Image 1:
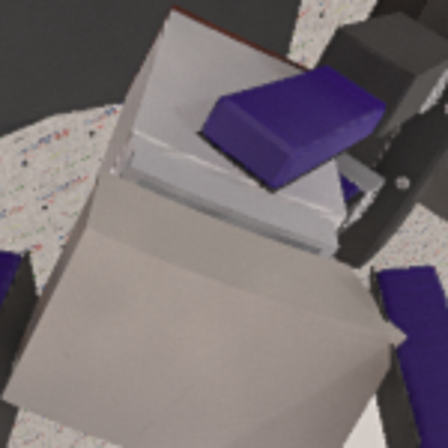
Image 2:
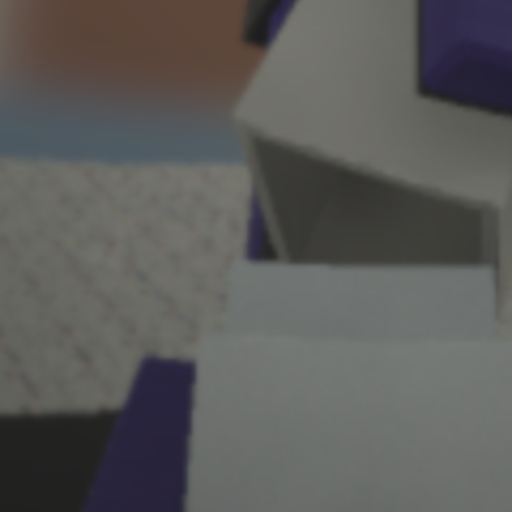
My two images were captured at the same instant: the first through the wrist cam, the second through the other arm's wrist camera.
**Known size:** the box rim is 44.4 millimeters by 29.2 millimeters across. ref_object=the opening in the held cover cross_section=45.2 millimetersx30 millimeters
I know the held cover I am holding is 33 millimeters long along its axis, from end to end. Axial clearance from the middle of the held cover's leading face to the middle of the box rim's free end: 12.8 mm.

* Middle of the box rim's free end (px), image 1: [205, 258]
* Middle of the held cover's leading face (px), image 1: [190, 296]
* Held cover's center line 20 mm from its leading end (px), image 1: [197, 343]
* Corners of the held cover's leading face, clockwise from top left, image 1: [102, 168], [348, 264], [275, 400], [31, 311]
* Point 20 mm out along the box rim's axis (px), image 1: [200, 324]
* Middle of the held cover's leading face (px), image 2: [374, 247]
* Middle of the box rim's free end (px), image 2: [374, 326]
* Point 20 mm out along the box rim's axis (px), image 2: [376, 195]
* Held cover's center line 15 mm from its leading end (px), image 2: [410, 161]
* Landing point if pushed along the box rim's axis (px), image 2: [373, 331]
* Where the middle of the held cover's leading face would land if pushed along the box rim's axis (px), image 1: [194, 256]
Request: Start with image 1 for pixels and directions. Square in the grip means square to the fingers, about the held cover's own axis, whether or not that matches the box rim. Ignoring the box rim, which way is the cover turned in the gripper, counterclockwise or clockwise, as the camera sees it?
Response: It's turned clockwise in the gripper.
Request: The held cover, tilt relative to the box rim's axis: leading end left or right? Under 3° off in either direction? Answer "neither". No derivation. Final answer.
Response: Left
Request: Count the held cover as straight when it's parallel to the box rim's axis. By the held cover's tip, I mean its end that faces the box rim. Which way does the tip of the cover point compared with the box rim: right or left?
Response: Left
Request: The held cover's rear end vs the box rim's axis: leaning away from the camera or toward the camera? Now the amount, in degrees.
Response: 19° toward
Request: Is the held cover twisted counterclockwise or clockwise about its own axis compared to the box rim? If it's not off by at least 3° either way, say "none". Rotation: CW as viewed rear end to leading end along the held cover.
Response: none
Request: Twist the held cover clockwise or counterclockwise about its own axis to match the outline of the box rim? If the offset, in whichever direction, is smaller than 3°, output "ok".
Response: ok
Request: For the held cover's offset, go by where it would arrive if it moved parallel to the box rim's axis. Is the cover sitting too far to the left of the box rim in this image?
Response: Yes
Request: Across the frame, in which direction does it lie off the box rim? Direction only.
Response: left
